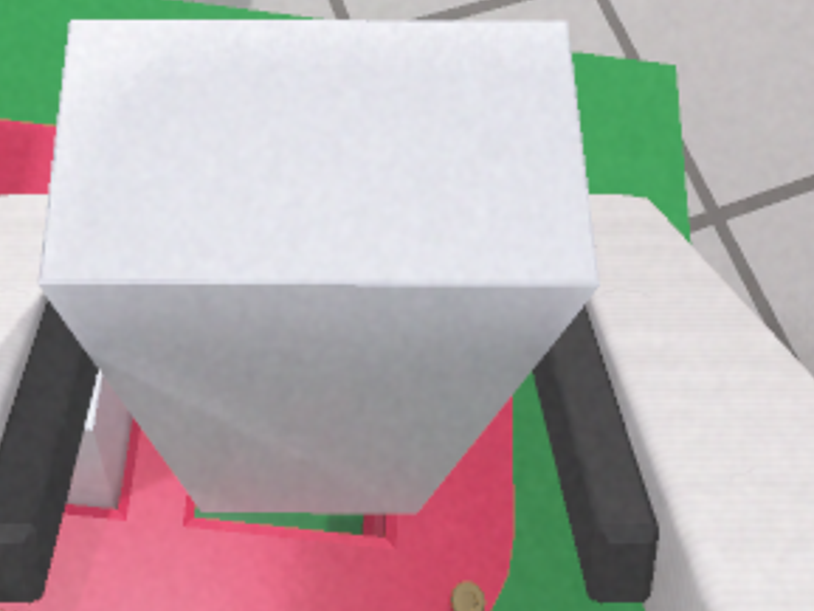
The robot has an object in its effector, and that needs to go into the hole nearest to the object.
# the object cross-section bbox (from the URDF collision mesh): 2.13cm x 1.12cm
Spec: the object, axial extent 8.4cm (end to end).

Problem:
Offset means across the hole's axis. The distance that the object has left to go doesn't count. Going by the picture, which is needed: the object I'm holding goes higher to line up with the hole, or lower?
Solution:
higher
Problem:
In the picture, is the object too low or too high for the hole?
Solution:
It's too low in the picture.
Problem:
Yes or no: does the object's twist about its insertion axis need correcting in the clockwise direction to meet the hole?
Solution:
Yes
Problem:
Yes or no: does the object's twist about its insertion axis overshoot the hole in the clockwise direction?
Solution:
No
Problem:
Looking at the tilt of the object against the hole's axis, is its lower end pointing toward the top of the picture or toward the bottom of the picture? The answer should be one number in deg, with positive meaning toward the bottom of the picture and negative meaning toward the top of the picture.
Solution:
0
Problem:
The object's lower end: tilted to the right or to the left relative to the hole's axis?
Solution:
right
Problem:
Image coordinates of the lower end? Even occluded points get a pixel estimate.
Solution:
(309, 451)
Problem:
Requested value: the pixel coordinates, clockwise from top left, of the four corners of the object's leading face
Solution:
(207, 393), (412, 393), (417, 513), (202, 513)
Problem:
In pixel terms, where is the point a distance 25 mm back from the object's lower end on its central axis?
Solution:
(311, 407)
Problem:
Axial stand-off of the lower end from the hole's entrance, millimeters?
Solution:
Can't tell exactly from nearly end-on: about 14 to 30 mm. A side view would help.
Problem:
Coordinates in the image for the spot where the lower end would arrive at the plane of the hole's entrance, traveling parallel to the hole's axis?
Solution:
(288, 479)
